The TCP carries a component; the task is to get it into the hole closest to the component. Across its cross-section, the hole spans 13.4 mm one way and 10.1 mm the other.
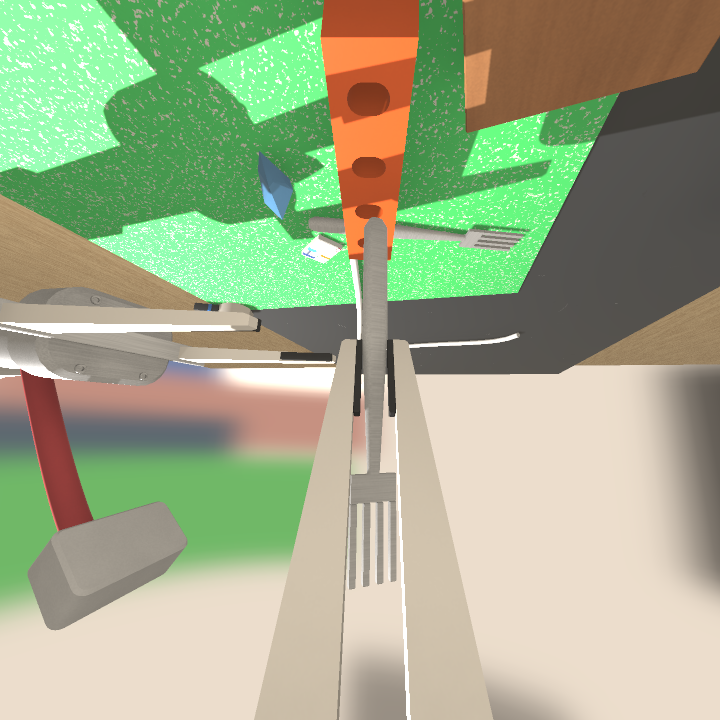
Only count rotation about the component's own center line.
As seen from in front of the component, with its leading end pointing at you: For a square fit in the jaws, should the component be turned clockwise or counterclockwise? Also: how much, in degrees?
22.3 degrees clockwise

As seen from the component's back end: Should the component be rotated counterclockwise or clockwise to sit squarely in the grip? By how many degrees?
22.3 degrees counterclockwise

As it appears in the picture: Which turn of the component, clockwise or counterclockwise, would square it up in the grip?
counterclockwise

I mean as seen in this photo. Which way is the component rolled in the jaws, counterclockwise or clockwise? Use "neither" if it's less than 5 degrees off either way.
clockwise
